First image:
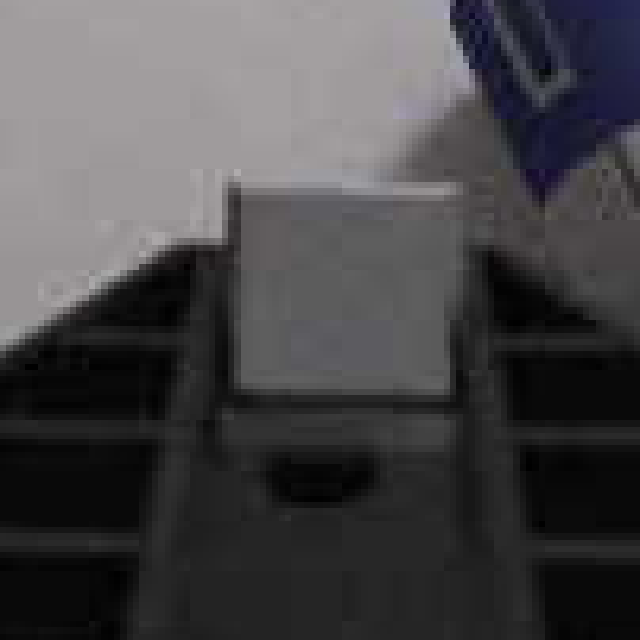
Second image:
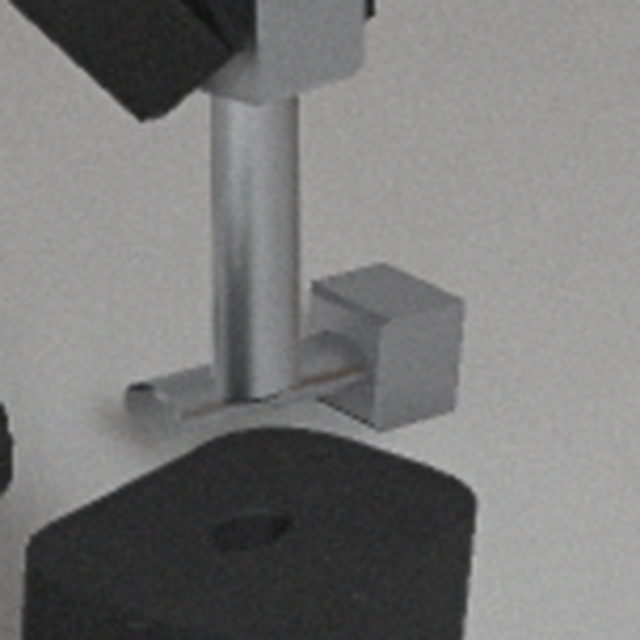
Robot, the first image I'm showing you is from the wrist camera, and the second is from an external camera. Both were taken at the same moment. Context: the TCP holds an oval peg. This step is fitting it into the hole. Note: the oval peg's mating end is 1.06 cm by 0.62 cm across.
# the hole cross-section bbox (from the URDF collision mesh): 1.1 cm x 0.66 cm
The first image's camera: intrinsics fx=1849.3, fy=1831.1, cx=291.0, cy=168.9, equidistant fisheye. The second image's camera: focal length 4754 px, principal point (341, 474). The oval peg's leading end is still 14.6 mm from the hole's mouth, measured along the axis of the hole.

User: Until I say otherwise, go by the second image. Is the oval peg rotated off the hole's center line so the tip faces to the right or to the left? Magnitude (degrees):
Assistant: Right, 5°

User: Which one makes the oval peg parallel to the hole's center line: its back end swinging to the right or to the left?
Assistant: Right

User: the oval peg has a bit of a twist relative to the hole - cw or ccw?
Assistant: cw

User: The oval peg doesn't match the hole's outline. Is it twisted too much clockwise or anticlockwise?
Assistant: clockwise

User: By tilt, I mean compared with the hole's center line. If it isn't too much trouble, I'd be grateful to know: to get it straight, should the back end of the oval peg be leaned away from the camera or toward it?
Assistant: Toward

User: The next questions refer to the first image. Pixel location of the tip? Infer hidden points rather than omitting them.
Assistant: (322, 431)

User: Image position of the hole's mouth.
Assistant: (320, 473)

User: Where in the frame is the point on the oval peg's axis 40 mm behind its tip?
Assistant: (340, 314)

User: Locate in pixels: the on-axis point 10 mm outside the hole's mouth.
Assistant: (321, 444)

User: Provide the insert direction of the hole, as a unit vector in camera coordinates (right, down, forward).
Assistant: [0.01, 0.42, 0.91]

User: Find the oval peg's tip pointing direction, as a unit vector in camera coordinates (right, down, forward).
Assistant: [-0.01, 0.33, 0.94]

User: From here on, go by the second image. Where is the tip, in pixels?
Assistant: (258, 391)

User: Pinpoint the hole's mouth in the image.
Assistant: (248, 529)

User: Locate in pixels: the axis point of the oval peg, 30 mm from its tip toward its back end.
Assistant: (254, 91)

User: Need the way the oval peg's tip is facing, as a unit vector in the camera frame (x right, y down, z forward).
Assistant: [0.00, 0.93, 0.36]

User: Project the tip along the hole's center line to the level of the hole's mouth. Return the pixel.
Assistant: (246, 528)

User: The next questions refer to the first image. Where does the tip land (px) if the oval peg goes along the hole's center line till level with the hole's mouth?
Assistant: (321, 475)

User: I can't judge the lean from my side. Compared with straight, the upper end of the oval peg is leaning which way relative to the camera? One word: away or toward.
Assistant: toward

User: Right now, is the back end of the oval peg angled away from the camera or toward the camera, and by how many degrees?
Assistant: Toward the camera, 5 degrees
